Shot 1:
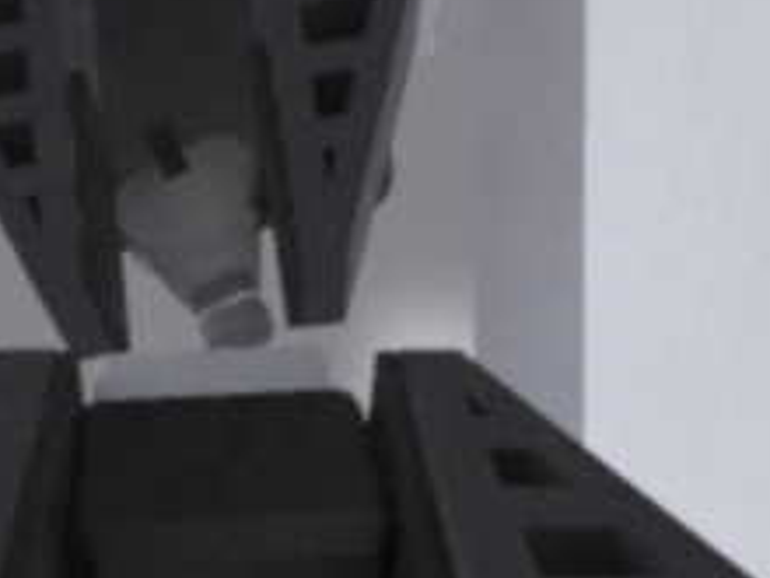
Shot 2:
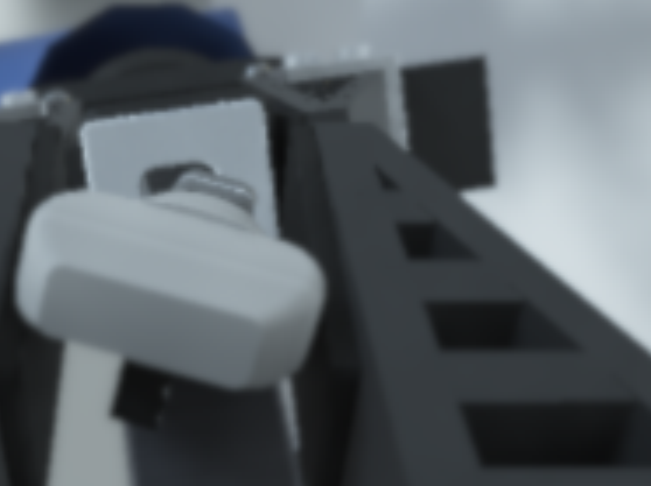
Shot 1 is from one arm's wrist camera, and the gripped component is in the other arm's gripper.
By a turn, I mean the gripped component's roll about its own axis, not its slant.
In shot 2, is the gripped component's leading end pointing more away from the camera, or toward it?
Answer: Away
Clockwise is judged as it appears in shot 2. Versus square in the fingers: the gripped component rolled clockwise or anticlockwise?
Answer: Clockwise
